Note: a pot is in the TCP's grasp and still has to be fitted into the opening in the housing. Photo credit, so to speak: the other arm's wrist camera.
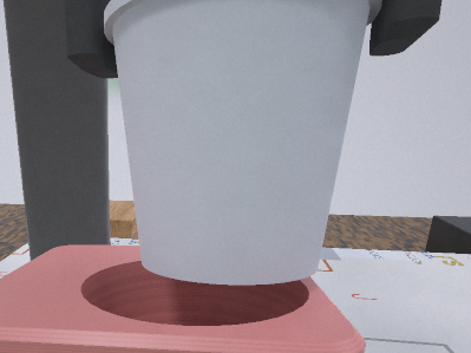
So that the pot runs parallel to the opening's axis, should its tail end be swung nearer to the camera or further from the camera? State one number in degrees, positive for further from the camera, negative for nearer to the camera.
-1.3
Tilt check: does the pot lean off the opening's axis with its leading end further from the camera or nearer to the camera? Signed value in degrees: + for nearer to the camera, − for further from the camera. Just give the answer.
1.3
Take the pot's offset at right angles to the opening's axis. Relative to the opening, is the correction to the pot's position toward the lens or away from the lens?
Toward the lens
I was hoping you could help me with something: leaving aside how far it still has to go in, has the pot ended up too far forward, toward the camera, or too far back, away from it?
back
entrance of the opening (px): (191, 283)
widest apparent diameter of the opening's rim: 227 px
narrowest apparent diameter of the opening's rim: 68 px
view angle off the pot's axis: 77.5 deg
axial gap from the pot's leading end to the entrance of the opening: 3.2 mm
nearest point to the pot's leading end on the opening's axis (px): (191, 266)
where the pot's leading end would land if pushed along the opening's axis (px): (225, 277)
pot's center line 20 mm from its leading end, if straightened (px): (229, 156)
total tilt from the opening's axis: 1.3 deg
